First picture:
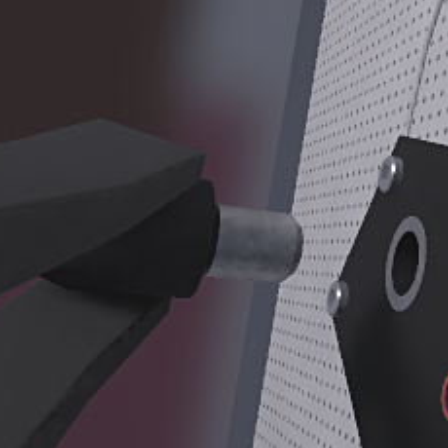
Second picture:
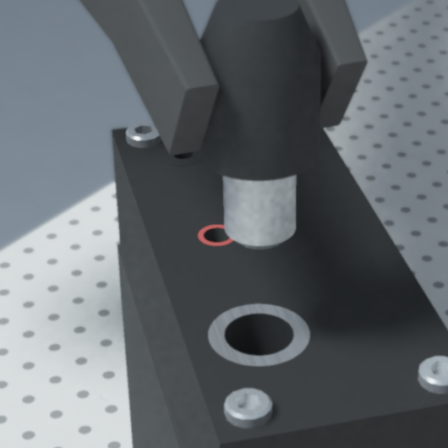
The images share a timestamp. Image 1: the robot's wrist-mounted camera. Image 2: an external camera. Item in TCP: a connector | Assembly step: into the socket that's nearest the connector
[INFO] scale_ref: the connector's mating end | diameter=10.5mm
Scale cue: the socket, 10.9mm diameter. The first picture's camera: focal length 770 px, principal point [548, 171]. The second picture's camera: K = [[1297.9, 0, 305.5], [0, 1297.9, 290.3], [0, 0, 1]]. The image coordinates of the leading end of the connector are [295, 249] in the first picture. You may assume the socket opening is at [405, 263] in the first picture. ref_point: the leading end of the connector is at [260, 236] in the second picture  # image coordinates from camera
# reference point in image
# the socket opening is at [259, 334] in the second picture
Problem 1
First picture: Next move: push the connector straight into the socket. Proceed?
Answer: Yes. It's lined up and straight, so push it straight in.
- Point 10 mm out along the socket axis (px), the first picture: [347, 255]
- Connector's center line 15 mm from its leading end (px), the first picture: [190, 237]
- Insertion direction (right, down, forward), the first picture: [0.83, 0.18, 0.53]
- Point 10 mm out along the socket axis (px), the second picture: [259, 281]
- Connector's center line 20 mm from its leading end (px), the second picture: [258, 113]
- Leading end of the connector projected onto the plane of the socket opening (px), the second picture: [260, 334]
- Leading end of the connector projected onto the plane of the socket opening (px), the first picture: [404, 263]
